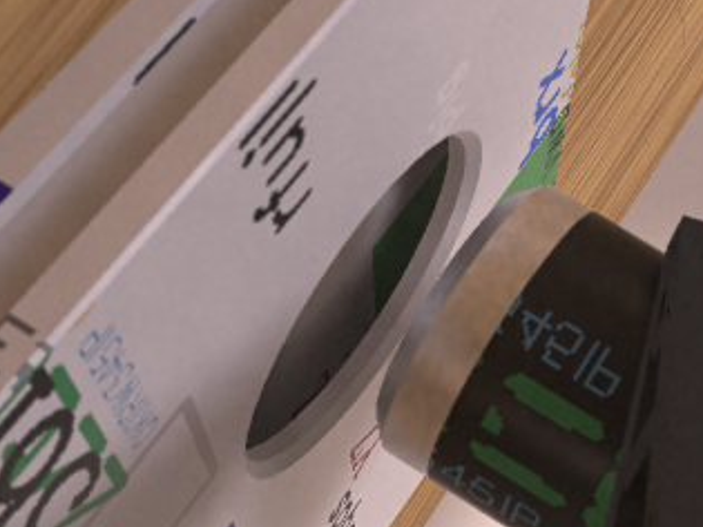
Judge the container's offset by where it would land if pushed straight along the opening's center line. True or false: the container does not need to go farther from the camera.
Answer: False

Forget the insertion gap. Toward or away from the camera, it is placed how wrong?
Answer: Too much toward the camera

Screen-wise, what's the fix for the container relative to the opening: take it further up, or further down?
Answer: Take it further down on the screen.
